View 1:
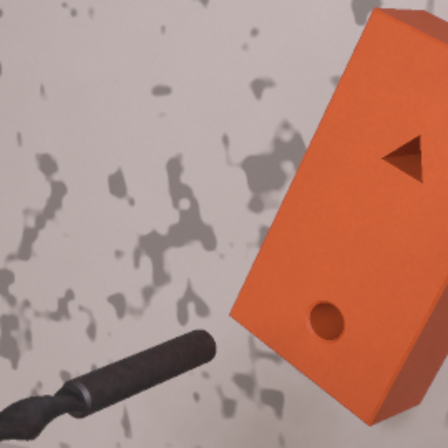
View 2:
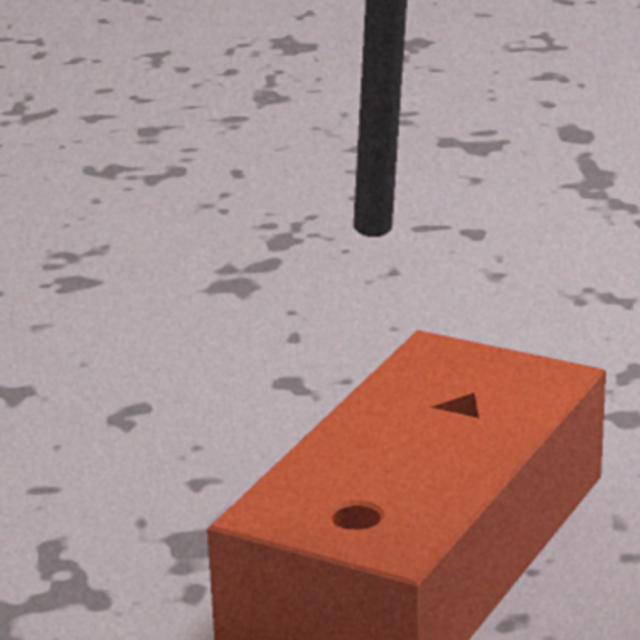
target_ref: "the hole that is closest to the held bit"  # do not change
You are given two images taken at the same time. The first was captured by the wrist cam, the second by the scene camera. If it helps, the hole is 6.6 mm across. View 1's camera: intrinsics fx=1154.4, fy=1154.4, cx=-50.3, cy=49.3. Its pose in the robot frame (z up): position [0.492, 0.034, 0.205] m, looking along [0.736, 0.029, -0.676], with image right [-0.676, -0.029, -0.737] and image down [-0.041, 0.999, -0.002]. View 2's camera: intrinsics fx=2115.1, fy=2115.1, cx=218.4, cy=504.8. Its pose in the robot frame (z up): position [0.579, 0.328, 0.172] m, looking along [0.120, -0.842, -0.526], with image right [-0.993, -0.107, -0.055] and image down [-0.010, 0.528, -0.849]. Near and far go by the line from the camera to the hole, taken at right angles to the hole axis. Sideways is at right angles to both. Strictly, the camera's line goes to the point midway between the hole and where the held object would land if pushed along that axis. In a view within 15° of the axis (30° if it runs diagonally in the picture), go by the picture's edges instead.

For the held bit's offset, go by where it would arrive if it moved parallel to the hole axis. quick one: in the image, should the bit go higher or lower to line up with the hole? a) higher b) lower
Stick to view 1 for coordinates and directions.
b
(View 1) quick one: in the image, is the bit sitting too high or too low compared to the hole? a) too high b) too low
a
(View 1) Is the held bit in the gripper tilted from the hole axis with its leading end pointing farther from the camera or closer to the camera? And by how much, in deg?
farther, 2.8°
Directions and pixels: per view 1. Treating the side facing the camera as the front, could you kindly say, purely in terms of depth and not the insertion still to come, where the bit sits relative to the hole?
In front of it
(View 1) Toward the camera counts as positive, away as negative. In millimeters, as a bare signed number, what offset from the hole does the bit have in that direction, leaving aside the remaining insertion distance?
4.0
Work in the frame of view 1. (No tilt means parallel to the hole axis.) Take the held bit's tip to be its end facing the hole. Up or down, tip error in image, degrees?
Up 3.7°
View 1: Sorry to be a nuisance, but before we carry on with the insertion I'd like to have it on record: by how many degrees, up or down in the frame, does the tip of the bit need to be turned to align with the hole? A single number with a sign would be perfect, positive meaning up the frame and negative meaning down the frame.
-3.7°
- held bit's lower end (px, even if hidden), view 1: (203, 345)
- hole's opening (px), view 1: (325, 321)
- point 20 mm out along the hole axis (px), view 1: (261, 341)
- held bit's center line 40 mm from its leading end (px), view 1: (34, 416)
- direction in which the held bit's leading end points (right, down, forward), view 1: [0.69, -0.04, 0.73]
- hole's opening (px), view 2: (356, 514)
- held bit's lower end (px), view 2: (372, 230)
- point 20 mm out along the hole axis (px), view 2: (353, 384)
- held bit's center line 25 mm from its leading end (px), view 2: (383, 42)
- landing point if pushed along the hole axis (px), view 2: (377, 501)
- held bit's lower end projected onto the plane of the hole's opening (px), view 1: (340, 305)
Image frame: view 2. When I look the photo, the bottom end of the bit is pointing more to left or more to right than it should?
left
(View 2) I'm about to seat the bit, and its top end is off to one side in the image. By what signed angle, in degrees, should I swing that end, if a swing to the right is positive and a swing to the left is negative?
-4.0°
